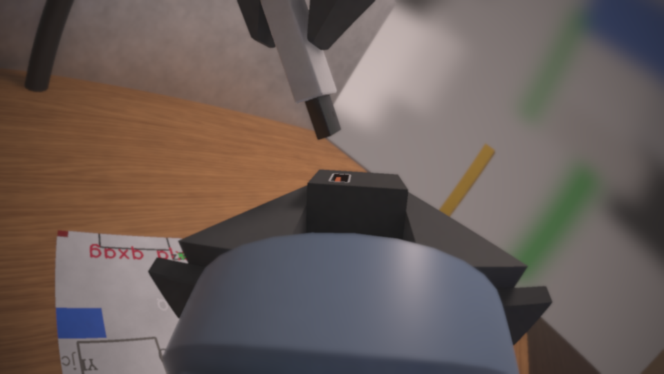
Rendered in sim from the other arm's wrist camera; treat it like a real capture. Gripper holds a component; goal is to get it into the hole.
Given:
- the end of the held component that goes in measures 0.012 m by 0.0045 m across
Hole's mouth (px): (340, 177)
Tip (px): (330, 134)
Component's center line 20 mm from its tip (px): (309, 73)
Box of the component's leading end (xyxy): [317, 129, 341, 140]
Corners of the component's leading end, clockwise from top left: (317, 140), (329, 133), (341, 129), (331, 136)
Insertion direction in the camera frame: [-0.05, 0.97, 0.22]
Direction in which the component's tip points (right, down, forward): [0.31, 0.92, 0.24]
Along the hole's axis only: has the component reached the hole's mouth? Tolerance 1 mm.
No
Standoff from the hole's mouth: 1.33 cm
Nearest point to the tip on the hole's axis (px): (342, 135)
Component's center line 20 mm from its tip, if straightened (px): (333, 70)
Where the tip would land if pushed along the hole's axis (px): (328, 177)
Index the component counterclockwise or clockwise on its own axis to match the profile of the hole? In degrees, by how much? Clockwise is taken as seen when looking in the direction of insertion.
12° counterclockwise
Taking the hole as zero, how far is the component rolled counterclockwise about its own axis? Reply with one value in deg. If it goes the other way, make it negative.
-12
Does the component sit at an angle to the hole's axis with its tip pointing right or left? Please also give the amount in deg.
21° right
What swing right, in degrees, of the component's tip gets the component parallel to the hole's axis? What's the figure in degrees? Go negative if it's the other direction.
-21
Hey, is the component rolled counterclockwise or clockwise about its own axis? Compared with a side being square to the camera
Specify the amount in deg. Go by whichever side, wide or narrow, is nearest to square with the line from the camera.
19° clockwise
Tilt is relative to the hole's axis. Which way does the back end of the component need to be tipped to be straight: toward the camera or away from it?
The back end needs to be tipped away from the camera.
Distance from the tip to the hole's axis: 0.38 cm
